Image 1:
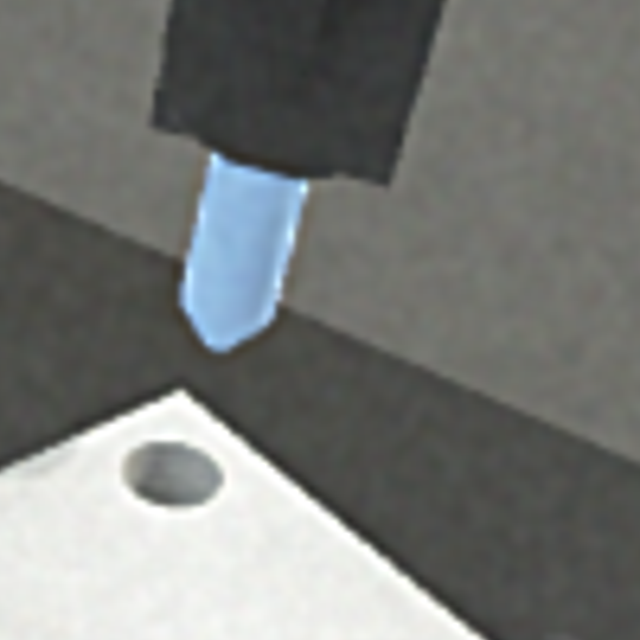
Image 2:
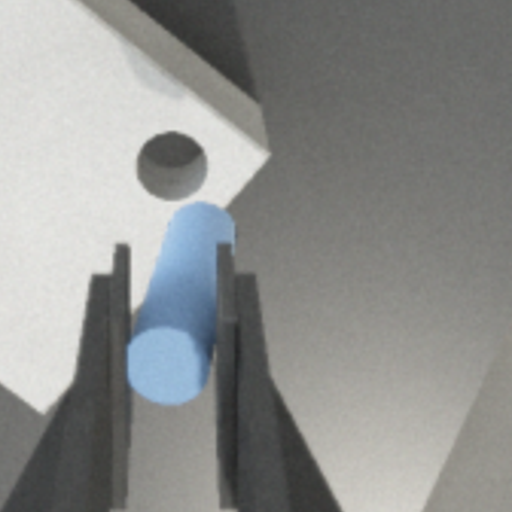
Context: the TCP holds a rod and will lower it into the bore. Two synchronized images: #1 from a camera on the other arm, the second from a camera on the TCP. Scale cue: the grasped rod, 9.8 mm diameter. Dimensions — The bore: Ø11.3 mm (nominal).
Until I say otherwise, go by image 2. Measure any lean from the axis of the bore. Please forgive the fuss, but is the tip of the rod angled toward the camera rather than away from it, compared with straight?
Yes
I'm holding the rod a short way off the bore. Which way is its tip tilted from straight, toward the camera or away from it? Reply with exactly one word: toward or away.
toward
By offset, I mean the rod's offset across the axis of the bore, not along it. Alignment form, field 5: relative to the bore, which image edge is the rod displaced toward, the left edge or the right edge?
Right edge
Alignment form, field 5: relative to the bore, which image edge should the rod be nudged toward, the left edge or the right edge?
Left edge
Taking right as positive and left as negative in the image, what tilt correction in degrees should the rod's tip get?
-8°
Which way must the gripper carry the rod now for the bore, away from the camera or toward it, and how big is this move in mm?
Toward the camera, 2.6 mm.
